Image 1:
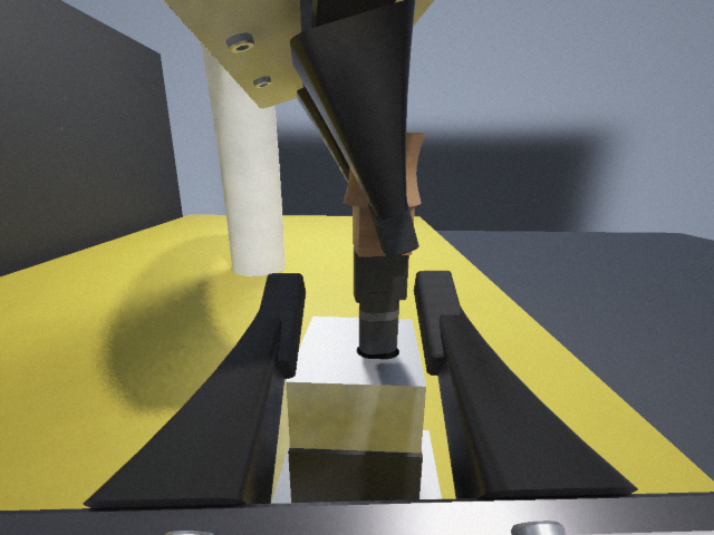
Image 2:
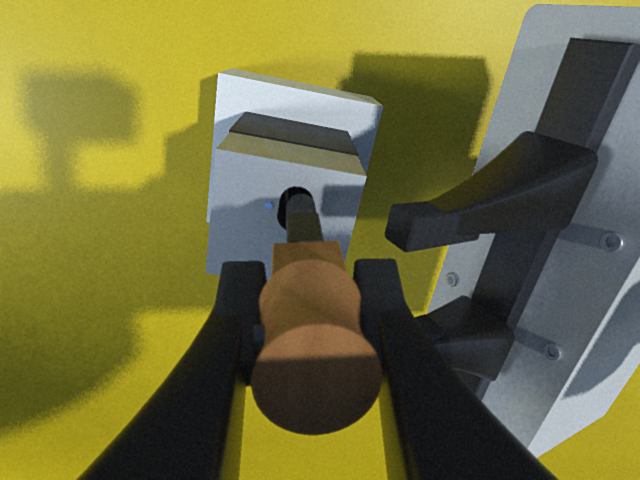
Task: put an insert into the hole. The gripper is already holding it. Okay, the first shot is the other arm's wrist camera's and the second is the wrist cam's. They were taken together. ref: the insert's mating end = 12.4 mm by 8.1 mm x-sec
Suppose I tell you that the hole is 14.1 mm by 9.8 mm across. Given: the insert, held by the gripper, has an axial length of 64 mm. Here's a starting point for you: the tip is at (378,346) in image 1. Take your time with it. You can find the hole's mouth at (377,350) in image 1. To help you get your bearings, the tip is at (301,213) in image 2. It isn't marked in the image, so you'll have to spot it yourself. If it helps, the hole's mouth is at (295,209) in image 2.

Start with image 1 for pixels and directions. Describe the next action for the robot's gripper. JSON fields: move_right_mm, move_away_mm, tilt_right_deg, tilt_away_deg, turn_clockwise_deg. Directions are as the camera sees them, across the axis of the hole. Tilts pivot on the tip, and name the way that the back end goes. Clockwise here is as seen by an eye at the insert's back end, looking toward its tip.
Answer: {"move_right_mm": 0.0, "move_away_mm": 1.7, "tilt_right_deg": 0, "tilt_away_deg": 3, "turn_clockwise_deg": 11}
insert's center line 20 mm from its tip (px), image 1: (379,289)
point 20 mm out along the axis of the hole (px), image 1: (379,293)
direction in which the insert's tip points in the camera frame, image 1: [-0.01, 0.94, 0.33]
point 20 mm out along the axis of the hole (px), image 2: (293,239)
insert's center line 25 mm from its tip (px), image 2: (305,256)
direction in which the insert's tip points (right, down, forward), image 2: [-0.07, -0.46, 0.89]
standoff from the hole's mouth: 2 mm
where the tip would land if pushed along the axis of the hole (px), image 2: (301,210)
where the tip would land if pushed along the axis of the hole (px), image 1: (377,353)
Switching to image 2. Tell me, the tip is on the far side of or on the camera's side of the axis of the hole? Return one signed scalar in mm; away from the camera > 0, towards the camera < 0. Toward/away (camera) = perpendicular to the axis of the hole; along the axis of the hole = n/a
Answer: 0
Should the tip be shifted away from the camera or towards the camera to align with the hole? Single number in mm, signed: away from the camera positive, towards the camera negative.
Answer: 0
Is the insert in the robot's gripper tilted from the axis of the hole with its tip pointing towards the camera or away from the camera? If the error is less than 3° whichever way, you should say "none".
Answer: none
